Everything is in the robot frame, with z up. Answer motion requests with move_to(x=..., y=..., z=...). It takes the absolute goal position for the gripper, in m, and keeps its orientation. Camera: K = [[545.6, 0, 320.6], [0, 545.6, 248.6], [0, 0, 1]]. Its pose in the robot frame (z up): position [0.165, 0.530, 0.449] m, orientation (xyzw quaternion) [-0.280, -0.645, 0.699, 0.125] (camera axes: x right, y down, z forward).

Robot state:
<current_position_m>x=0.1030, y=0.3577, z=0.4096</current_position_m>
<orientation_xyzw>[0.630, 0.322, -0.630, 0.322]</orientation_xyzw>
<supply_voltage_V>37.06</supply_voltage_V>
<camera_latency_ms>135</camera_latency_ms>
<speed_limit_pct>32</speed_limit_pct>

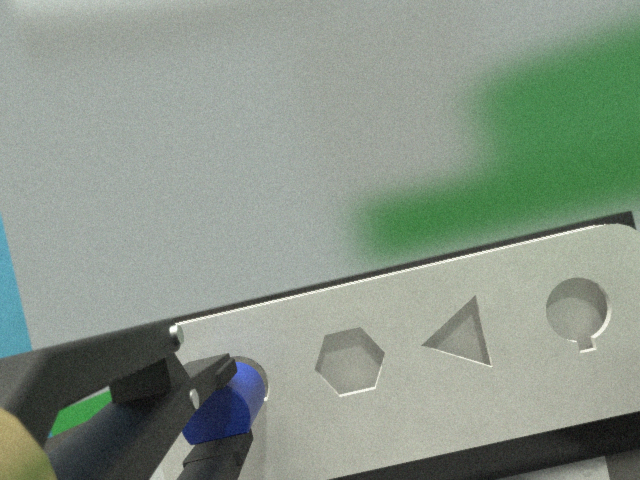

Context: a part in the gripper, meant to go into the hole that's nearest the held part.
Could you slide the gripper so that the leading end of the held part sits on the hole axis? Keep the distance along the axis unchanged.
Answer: move_to(x=0.1031, y=0.3576, z=0.4096)
